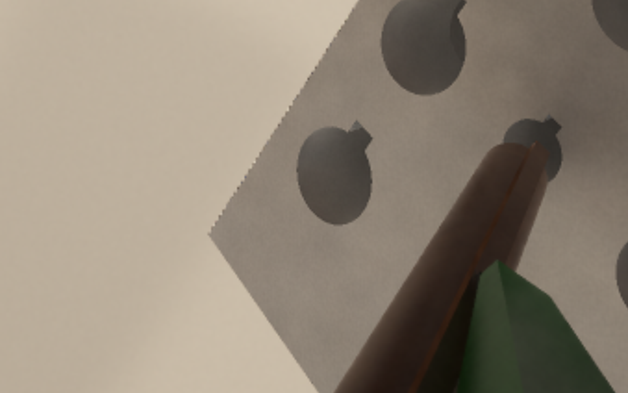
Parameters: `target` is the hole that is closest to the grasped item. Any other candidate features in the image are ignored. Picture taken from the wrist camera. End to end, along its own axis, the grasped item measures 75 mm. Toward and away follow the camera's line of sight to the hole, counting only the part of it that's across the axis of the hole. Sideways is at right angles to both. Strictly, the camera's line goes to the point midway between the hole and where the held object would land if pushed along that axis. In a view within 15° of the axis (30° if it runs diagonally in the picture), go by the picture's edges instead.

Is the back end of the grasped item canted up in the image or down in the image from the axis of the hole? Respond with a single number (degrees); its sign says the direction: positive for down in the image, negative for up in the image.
12

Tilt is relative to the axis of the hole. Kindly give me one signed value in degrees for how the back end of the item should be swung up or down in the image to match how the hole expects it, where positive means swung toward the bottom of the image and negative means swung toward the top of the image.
-12°

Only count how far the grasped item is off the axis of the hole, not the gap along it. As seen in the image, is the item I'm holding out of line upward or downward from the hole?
downward

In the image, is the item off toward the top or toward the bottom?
Bottom

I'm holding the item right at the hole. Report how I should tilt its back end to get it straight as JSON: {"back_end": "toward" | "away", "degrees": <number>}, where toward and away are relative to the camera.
{"back_end": "away", "degrees": 8}

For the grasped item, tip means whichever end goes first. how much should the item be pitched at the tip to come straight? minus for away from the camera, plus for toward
+8°

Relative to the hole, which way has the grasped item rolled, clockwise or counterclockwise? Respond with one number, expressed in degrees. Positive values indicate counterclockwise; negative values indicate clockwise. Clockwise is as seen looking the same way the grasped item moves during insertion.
-7
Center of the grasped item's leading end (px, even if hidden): [514, 175]
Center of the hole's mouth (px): [531, 152]
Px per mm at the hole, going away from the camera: 4.5
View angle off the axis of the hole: 27°
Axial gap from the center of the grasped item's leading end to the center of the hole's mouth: 11.3 mm
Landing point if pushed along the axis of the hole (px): [537, 160]
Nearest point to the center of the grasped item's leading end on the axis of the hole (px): [507, 166]
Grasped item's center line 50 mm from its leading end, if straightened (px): [348, 277]
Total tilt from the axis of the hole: 14°
